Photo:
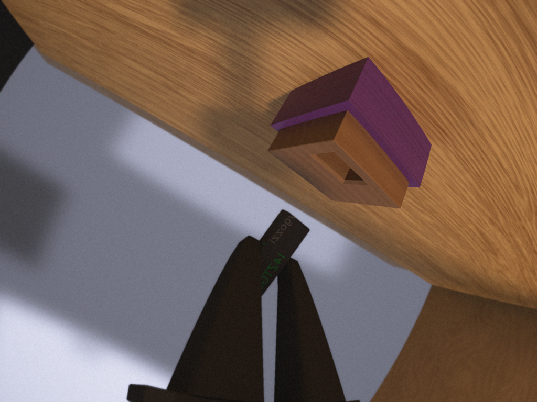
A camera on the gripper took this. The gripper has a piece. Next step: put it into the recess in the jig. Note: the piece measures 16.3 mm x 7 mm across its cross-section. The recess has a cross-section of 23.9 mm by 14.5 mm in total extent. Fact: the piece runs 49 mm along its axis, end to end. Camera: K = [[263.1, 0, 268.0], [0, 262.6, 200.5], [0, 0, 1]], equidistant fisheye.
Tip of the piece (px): (296, 219)
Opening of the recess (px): (339, 169)
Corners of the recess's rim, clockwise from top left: (313, 156), (333, 154), (364, 183), (343, 182)
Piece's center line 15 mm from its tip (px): (278, 243)
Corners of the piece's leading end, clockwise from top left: (283, 209), (289, 212), (309, 228), (303, 225)
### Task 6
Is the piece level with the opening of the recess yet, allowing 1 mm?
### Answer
No
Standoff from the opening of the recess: 28.7 mm
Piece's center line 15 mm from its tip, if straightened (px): (282, 246)
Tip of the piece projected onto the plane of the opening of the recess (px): (320, 170)
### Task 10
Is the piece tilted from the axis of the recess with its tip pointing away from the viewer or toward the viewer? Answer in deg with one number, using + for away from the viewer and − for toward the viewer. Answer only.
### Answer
-3
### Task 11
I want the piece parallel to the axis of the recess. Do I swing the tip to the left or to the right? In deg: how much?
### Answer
9° left
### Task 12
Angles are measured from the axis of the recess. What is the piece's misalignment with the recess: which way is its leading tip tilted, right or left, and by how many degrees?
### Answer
Right, 9 degrees
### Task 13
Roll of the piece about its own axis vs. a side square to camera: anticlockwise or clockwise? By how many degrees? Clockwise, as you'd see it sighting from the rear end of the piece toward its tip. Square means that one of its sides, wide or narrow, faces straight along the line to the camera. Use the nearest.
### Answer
33° clockwise
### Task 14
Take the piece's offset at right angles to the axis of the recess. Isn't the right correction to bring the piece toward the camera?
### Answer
Yes
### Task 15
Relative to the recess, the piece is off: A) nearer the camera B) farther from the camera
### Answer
B
